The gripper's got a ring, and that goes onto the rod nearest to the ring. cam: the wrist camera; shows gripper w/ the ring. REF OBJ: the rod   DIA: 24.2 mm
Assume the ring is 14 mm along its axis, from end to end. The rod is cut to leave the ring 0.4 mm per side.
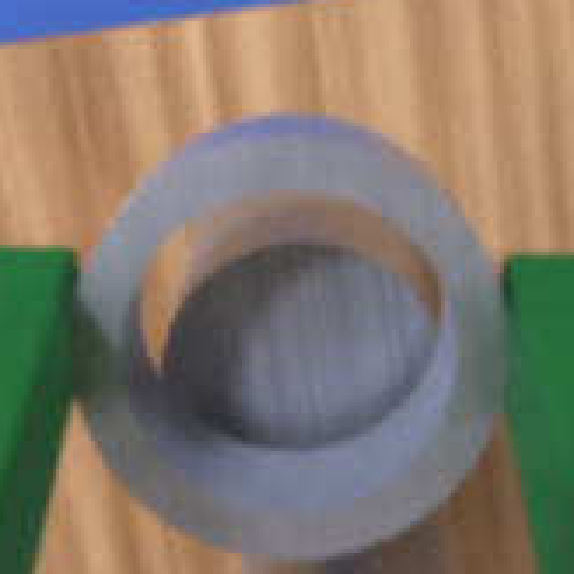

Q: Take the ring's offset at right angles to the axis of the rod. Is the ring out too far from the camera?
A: No

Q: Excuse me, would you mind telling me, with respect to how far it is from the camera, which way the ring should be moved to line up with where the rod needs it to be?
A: Farther from the camera

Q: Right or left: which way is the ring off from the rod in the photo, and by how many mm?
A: Left, 1 mm

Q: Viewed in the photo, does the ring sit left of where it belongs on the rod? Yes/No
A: Yes

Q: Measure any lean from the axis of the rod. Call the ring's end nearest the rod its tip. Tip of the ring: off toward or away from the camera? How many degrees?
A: Away, 3°

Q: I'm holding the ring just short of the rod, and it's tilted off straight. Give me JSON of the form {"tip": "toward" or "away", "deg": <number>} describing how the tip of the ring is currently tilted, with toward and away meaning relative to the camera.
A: {"tip": "away", "deg": 3}

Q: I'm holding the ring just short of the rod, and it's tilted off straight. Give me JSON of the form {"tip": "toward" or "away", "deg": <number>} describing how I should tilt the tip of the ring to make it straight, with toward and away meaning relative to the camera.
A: {"tip": "toward", "deg": 3}
